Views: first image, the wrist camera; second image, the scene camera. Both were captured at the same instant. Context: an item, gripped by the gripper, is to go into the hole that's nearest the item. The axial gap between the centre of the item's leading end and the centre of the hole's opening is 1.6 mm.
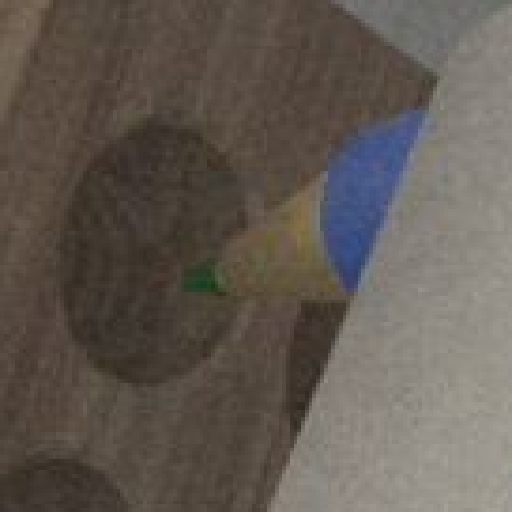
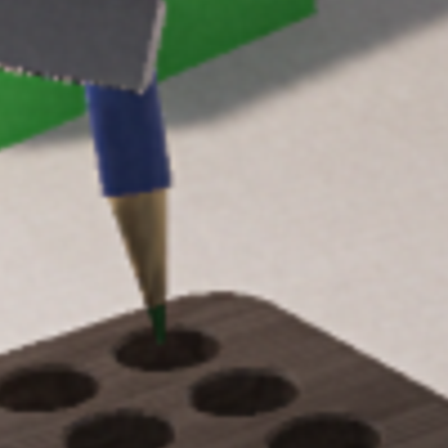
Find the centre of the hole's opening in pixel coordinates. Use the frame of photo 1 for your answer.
(168, 254)
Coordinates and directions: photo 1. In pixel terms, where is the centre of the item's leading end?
(188, 283)
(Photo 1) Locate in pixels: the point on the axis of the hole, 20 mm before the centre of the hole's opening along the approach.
(412, 265)
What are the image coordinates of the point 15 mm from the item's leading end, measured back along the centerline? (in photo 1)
(322, 243)
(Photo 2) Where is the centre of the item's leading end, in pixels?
(161, 342)
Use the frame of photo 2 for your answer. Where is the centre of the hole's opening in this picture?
(167, 347)
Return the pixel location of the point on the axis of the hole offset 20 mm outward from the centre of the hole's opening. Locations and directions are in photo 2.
(156, 224)
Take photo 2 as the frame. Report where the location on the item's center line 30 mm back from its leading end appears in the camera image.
(130, 144)
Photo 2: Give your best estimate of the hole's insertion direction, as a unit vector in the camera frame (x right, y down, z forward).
[0.10, 0.92, 0.38]
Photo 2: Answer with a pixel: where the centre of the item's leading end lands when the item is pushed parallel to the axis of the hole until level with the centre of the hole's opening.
(162, 351)
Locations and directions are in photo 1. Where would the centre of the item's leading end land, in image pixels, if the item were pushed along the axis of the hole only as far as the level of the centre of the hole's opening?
(170, 282)
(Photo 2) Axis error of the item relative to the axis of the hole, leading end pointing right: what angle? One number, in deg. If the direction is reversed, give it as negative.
3.5
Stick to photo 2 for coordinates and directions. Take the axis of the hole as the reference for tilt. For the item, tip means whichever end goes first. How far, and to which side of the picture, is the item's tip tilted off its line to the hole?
3.5° to the right
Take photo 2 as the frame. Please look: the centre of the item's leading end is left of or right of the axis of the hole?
Left
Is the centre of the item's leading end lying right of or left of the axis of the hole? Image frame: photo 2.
Left
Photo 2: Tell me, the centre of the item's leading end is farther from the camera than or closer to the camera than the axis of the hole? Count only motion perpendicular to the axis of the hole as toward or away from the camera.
Closer
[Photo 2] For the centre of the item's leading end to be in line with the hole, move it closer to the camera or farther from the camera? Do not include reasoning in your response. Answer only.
Farther
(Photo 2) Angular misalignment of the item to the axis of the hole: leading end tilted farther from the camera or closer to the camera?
Closer
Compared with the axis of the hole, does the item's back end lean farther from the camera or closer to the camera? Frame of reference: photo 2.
Farther
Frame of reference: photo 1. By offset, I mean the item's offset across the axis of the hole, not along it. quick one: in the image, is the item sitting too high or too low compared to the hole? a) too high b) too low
b
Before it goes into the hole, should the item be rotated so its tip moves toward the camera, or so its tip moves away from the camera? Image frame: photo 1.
It should be rotated so its tip moves toward the camera.
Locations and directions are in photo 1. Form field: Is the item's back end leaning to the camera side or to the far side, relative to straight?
The back end leans 14.3° to the camera side.
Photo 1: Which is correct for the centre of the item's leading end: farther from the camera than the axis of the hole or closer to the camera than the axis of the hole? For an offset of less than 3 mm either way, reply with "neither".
neither
